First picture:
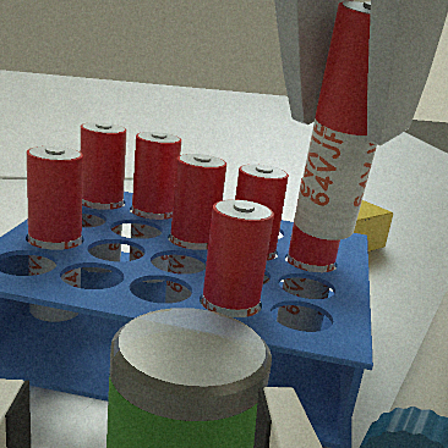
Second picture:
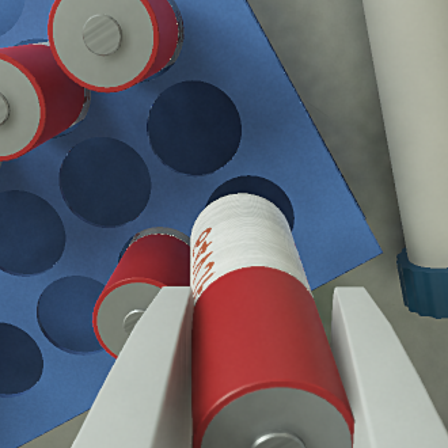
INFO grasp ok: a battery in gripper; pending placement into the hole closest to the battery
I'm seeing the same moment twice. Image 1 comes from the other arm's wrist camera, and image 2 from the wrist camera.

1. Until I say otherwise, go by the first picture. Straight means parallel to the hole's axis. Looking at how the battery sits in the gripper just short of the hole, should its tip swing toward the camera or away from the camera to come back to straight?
Its tip should swing 7° toward the camera.
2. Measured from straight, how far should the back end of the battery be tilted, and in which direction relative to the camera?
7°, away from the camera
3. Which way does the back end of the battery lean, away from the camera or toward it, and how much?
Toward the camera, 7 degrees.
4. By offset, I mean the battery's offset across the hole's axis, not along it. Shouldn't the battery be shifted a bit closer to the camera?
Yes
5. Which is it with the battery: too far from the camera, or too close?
Too far from the camera, 4.6 mm.
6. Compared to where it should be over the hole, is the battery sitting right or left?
right
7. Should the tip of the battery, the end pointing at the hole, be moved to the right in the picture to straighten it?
Yes
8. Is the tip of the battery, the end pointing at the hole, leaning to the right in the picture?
No
